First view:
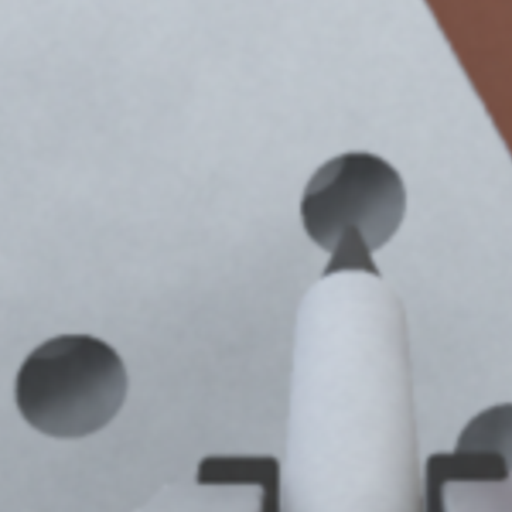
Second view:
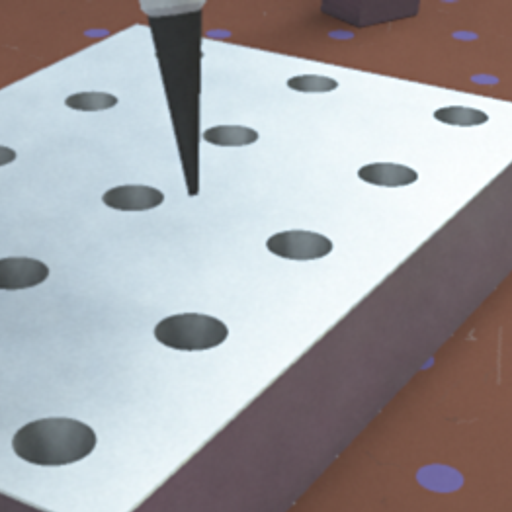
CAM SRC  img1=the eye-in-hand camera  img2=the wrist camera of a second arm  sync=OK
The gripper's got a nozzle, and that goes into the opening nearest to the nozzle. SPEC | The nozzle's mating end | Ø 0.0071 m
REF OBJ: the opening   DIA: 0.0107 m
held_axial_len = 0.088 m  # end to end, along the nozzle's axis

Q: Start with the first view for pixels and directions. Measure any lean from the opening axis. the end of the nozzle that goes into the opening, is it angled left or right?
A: right
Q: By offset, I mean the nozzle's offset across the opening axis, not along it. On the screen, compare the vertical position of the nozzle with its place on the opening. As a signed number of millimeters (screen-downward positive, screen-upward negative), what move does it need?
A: +2.8 mm
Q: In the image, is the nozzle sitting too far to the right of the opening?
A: No
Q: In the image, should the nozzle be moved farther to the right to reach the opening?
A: Yes
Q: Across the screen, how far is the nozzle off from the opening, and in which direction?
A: 5.0 mm to the left
